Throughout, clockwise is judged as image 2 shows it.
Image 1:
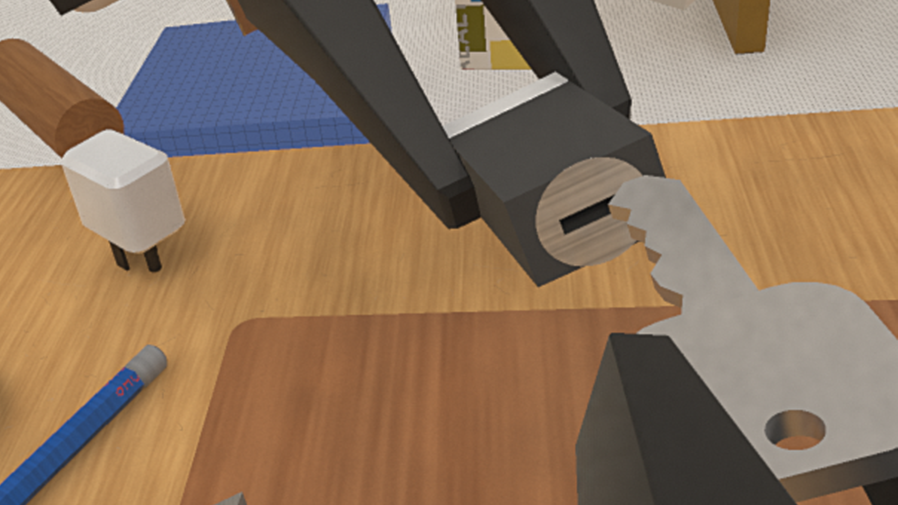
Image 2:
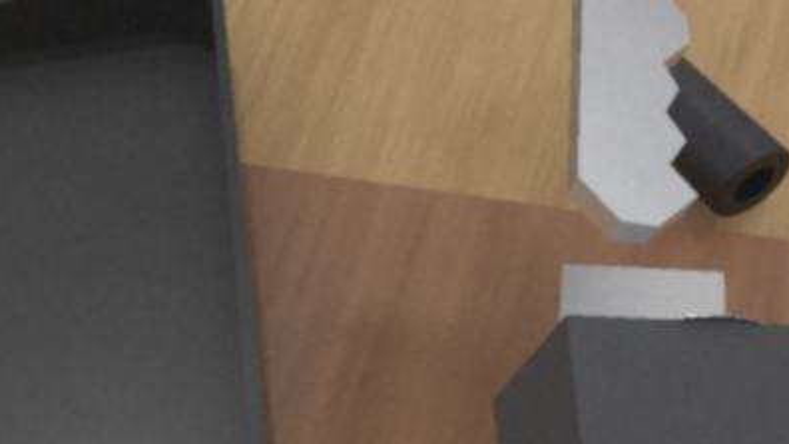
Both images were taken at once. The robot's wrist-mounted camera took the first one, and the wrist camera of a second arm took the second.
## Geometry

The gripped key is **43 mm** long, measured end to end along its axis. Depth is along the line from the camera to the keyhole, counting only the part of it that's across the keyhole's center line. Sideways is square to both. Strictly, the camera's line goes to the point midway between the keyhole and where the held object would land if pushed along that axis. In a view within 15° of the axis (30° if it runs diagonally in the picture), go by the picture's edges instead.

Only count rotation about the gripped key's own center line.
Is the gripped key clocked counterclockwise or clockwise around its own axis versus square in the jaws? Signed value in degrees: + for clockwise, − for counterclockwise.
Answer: 27
